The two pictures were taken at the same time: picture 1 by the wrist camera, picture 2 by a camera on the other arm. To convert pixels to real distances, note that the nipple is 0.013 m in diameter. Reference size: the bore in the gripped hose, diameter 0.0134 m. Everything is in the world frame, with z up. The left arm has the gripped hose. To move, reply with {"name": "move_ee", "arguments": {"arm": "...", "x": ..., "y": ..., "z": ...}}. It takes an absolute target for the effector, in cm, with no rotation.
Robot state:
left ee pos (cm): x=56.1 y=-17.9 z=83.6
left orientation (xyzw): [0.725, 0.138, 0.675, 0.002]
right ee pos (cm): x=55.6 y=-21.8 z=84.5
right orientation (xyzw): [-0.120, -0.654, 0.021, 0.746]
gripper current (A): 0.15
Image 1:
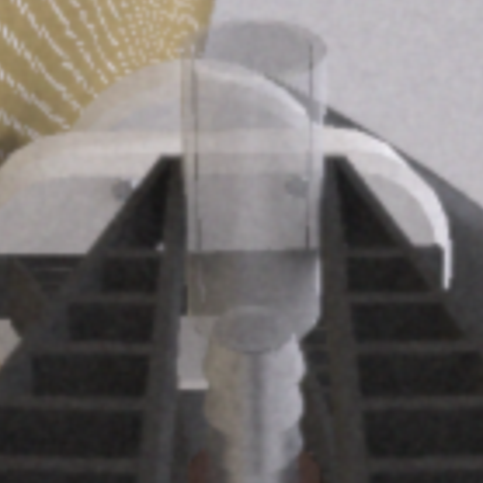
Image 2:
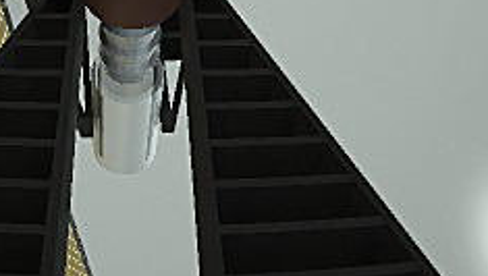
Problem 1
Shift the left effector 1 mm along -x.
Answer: {"name": "move_ee", "arguments": {"arm": "left", "x": 56.0, "y": -17.9, "z": 83.6}}
